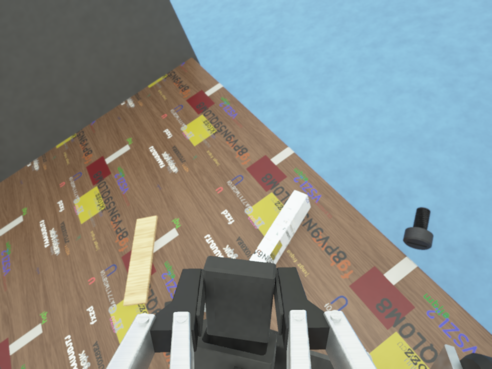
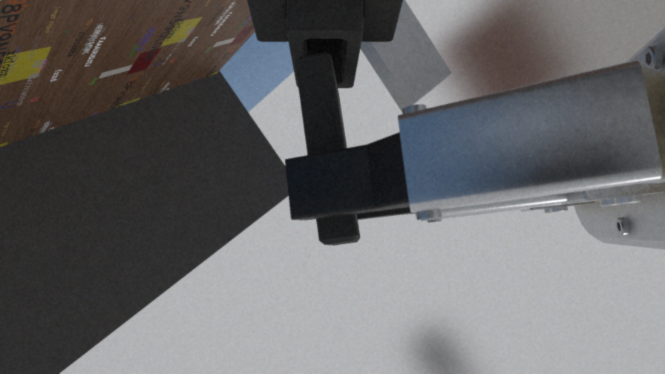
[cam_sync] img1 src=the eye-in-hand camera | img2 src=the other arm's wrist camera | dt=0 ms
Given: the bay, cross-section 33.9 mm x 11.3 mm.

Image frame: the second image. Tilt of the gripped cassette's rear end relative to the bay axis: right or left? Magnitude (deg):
7.8° right
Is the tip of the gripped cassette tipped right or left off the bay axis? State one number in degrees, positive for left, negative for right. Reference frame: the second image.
7.8
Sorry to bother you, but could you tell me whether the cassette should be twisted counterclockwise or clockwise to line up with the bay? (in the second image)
Clockwise
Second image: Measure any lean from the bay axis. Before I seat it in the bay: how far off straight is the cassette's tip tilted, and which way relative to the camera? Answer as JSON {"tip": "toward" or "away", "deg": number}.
{"tip": "away", "deg": 1.8}
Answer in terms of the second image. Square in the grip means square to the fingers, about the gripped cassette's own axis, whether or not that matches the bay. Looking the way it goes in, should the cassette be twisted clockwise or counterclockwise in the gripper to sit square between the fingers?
It should be twisted counterclockwise in the gripper.
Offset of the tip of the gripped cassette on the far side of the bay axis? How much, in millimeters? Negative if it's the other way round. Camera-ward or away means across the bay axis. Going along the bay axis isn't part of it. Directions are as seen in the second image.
-1
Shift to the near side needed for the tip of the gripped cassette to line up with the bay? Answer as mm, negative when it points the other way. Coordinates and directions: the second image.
-1
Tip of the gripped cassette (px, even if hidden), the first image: (238,331)
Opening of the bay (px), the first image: (235,339)
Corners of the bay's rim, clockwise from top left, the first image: (208,324), (269,337), (265,355), (201,341)
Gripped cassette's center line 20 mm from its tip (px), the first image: (239,306)
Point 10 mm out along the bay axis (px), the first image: (235,325)
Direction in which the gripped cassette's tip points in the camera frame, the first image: [-0.02, 0.85, 0.52]
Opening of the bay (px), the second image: (325,64)
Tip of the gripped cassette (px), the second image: (318,76)
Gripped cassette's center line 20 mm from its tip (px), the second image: (328,142)
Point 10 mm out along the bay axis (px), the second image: (325,97)
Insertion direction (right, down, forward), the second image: [0.00, -0.99, 0.12]
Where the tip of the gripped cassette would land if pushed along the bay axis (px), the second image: (318,63)
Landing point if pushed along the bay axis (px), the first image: (238,337)
